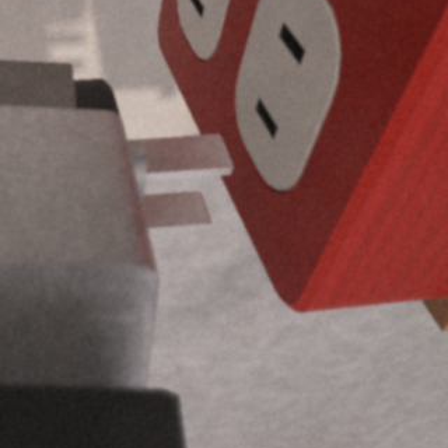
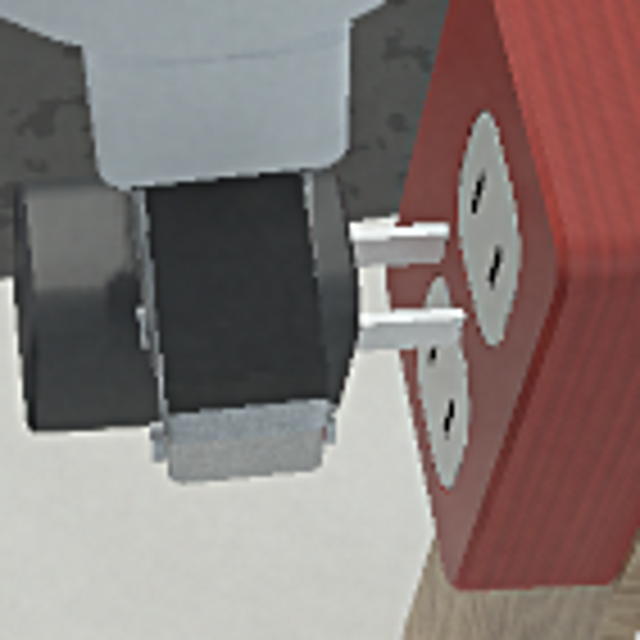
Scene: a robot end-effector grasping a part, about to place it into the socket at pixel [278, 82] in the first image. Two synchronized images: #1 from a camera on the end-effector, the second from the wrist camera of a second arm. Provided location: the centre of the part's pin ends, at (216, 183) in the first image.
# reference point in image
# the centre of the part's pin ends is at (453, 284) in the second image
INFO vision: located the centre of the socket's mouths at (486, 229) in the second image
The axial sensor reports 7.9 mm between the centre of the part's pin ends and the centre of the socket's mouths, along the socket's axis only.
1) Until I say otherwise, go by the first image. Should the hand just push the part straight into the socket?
No. Turn the part 5.6 degrees counterclockwise, as seen from its rear end. Shift the part 13.7 mm up in the image and 5.0 mm closer to the camera. Then guide it straight in.
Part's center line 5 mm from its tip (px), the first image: (182, 185)
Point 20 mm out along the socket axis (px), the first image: (138, 90)
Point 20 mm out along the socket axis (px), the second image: (337, 235)
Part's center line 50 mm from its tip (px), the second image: (61, 307)
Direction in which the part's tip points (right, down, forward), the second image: [0.99, -0.07, 0.08]
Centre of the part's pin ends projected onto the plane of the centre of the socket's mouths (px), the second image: (514, 282)
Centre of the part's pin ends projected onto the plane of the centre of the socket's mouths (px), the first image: (267, 179)
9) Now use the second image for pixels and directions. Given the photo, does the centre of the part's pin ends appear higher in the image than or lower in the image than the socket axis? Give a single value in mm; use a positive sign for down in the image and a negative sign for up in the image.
6.8
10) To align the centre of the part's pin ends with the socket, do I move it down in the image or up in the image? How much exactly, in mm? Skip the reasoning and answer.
Up, 6.8 mm
